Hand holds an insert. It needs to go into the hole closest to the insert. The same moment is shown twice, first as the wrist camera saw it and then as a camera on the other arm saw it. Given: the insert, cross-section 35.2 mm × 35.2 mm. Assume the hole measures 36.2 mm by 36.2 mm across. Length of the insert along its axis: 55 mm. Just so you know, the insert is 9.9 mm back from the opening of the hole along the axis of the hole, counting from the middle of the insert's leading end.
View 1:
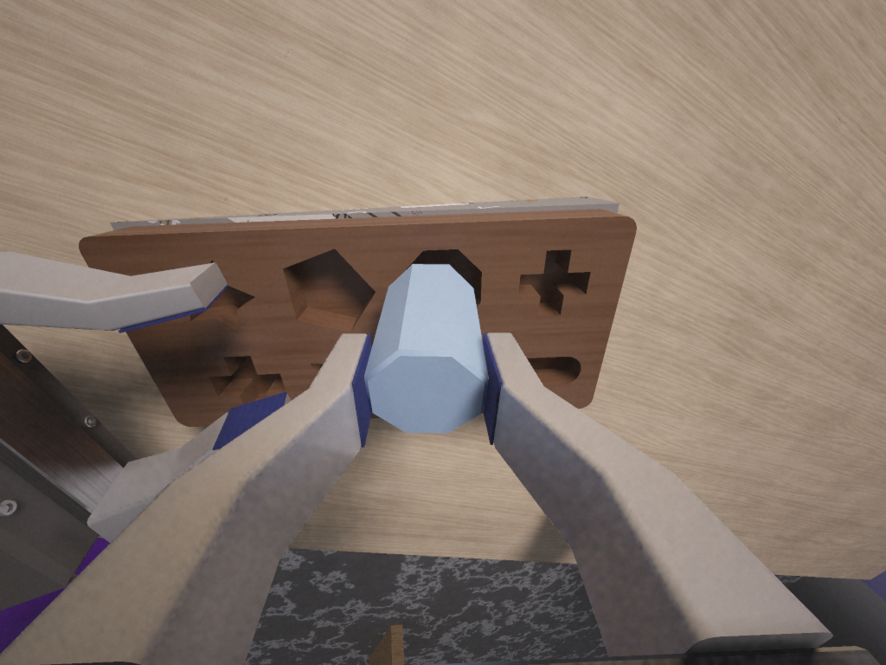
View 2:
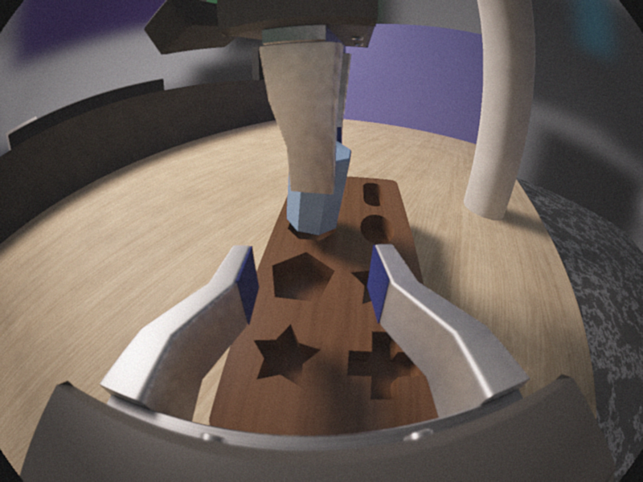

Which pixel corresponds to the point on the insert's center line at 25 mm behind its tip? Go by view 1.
(429, 336)
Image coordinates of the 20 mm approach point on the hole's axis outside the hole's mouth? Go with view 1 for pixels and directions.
(443, 307)
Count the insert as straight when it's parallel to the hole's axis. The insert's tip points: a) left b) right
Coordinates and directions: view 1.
b
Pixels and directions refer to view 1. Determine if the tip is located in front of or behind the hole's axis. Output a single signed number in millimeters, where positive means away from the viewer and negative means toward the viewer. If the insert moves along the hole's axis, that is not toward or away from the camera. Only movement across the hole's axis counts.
1
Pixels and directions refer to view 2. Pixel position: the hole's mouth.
(312, 224)
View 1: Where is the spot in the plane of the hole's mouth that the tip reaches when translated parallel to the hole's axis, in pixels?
(430, 292)
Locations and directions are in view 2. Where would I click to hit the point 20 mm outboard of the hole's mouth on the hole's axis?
(311, 202)
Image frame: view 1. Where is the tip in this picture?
(431, 300)
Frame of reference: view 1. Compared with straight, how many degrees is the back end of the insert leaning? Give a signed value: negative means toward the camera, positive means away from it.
+8°
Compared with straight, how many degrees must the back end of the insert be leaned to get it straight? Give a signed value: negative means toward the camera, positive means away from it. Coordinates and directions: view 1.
-8°
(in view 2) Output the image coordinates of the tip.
(312, 217)
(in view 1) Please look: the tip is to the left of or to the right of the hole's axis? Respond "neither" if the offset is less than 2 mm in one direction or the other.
Left
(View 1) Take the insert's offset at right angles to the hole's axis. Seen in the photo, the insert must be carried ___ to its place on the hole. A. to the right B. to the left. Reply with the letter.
A
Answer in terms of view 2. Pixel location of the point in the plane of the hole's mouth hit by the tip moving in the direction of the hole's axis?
(313, 228)
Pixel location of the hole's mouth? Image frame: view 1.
(441, 289)
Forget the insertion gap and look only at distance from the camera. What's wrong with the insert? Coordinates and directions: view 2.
Too close to the camera.
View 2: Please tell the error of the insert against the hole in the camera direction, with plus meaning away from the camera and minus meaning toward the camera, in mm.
-5 mm
